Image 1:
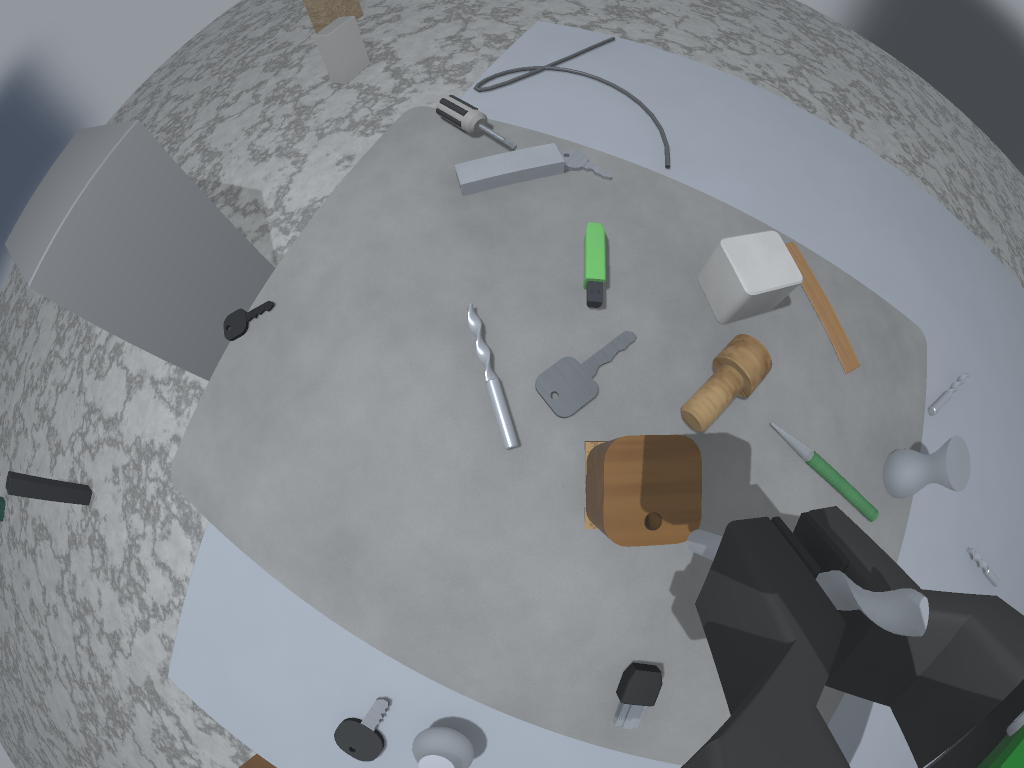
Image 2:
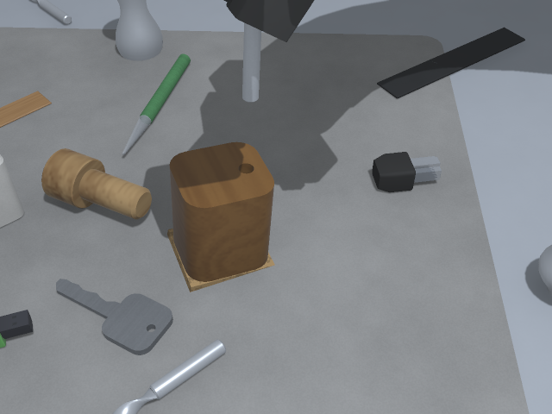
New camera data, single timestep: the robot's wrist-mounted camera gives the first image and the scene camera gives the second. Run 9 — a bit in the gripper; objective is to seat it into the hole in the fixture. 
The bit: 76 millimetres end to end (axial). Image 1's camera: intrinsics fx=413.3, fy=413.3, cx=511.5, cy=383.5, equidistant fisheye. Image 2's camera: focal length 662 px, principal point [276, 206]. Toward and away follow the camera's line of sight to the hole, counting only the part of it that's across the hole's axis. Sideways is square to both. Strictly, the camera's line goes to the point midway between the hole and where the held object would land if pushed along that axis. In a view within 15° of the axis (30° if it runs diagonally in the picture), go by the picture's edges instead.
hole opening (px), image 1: [653, 521]
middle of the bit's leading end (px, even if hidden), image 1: [696, 540]
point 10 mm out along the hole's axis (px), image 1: [661, 525]
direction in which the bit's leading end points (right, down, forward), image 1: [-0.02, 0.18, 0.98]
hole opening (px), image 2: [246, 168]
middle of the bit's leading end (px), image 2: [250, 98]
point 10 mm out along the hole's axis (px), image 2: [247, 150]
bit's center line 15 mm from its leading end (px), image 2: [251, 65]
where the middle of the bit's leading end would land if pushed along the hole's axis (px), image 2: [247, 164]
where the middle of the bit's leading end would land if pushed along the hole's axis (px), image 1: [660, 524]

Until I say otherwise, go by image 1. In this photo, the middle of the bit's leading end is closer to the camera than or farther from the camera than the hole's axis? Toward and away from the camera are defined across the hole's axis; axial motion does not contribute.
farther

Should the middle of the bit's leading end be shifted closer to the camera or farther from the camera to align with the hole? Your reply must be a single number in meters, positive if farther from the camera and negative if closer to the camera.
-0.003

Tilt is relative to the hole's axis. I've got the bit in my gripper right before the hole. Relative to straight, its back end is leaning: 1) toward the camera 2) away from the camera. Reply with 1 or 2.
2

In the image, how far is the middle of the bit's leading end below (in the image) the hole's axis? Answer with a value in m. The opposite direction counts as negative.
0.000
